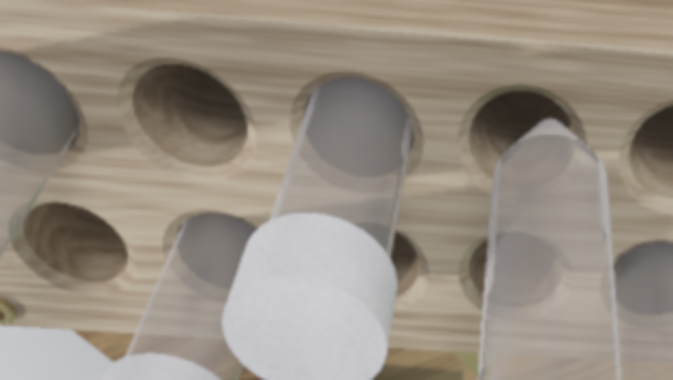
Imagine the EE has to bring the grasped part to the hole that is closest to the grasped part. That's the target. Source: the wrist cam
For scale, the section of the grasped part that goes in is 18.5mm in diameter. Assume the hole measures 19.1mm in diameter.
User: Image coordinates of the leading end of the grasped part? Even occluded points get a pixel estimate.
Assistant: [550, 131]
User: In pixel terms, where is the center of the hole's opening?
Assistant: [522, 147]
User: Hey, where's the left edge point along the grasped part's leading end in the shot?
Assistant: [536, 131]
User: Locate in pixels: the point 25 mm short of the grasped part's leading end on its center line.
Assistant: [550, 218]
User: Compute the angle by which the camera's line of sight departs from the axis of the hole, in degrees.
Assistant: 31
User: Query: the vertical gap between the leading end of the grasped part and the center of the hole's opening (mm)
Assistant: 2.3
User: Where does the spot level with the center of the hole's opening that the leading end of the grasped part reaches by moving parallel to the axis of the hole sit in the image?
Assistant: [550, 124]
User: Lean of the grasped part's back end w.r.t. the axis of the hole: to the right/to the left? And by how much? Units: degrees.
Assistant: 0 degrees
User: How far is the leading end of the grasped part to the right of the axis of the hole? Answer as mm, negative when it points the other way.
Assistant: 4.8
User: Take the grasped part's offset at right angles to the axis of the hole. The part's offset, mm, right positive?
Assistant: 4.8 mm
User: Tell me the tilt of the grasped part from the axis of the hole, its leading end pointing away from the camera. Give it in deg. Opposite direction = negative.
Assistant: 0
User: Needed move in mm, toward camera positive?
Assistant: -4.6 mm
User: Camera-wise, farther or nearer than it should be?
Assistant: Nearer
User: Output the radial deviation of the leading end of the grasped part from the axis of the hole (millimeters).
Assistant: 6.7
